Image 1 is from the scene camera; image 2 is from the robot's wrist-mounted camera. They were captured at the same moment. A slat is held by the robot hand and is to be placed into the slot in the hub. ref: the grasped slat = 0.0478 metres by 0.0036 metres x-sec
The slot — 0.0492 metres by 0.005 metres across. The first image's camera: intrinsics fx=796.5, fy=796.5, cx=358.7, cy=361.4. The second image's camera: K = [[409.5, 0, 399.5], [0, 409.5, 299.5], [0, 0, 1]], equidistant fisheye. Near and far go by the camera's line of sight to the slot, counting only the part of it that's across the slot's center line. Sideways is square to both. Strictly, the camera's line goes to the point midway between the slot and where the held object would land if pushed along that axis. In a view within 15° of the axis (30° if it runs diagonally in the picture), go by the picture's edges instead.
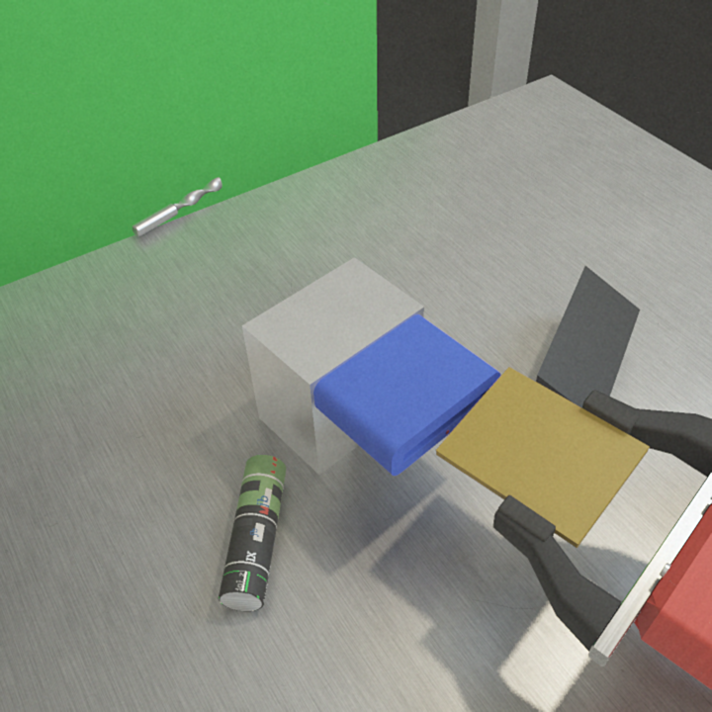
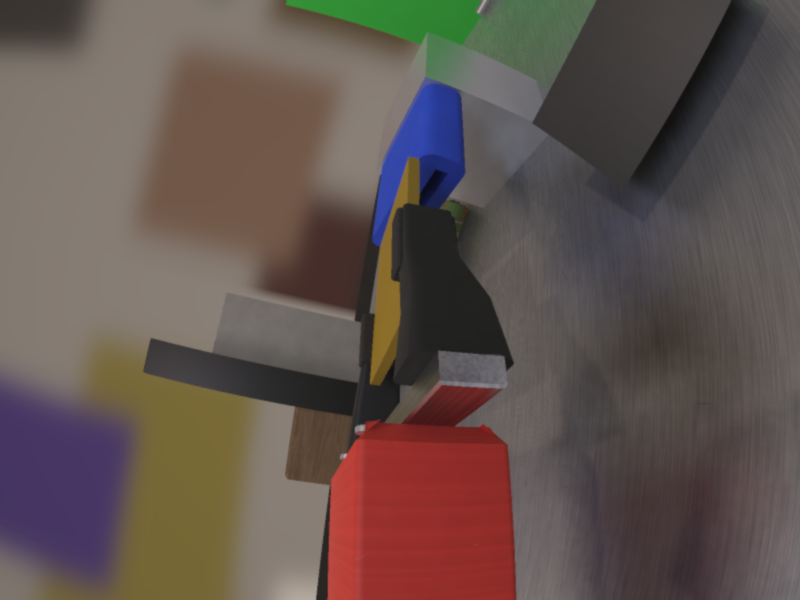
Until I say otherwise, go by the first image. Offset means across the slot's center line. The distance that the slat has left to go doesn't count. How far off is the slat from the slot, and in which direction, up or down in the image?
11 mm up
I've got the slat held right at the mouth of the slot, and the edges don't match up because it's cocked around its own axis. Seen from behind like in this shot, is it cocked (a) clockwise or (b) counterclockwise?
b
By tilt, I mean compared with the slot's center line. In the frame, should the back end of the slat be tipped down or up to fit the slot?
down
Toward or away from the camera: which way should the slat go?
Away from the camera
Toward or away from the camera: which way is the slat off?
Toward the camera
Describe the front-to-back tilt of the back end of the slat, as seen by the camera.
Leaning away from the camera
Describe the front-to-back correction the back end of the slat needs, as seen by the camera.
Leaning toward the camera
